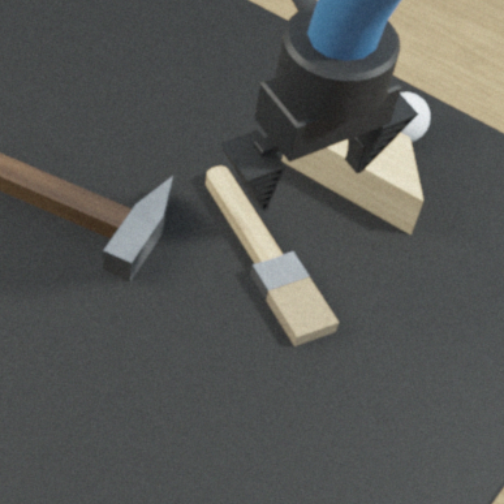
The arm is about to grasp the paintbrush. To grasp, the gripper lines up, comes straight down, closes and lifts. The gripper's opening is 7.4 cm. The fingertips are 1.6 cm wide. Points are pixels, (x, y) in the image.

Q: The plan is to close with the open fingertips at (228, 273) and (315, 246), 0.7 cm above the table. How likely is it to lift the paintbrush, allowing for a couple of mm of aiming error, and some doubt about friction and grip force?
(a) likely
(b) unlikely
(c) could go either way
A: a
